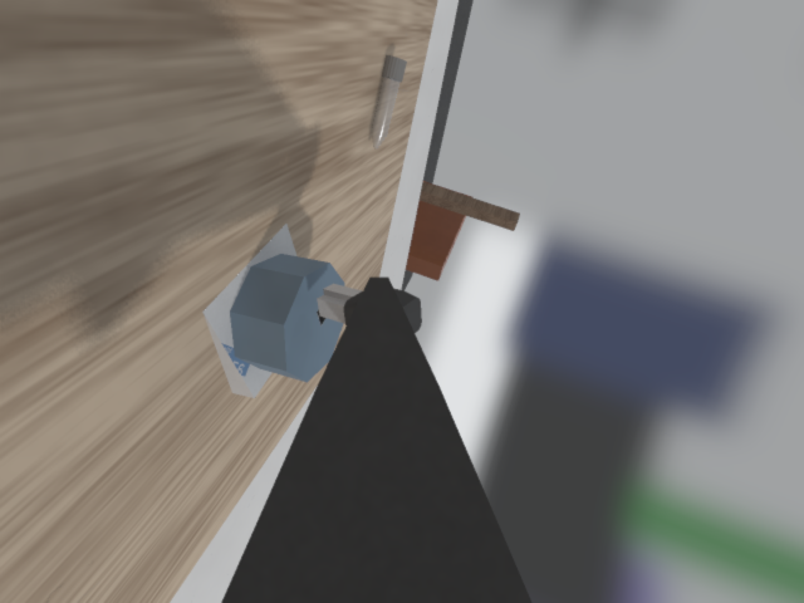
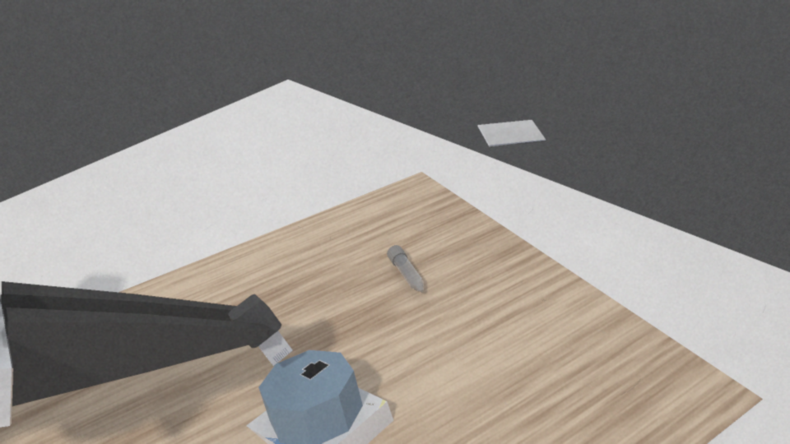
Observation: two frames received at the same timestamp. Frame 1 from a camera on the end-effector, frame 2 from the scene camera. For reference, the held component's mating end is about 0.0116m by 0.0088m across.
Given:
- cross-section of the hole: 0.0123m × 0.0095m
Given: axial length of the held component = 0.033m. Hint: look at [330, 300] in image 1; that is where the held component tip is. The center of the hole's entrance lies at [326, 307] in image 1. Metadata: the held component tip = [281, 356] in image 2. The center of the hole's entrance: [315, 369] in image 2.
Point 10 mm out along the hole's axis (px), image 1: [349, 312]
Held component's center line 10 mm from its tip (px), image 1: [351, 306]
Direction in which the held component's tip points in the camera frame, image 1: [-0.81, -0.20, 0.55]
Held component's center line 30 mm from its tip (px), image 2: [247, 311]
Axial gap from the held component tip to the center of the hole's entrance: 8.5 mm
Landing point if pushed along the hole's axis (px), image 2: [285, 369]
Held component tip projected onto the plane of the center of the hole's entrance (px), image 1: [308, 295]
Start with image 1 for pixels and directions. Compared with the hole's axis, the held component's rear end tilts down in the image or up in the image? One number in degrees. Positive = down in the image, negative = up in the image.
3
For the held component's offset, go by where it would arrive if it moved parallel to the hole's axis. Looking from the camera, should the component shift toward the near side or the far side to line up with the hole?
Far side
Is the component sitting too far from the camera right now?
No
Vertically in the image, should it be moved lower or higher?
Lower
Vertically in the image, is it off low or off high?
High
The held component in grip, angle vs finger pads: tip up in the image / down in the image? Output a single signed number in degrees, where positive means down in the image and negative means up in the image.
7
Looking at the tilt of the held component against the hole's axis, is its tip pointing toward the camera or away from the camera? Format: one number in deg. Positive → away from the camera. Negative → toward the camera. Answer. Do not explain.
17
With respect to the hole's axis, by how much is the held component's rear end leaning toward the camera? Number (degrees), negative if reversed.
17
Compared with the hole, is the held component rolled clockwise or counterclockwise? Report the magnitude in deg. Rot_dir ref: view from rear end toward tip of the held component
Clockwise, 17°
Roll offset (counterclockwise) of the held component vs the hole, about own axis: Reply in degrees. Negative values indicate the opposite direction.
-17
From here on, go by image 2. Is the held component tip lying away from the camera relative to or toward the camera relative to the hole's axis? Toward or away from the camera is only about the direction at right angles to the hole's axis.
Away
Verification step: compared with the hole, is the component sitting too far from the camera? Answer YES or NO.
YES
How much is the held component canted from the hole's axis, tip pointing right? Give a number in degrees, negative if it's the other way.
17
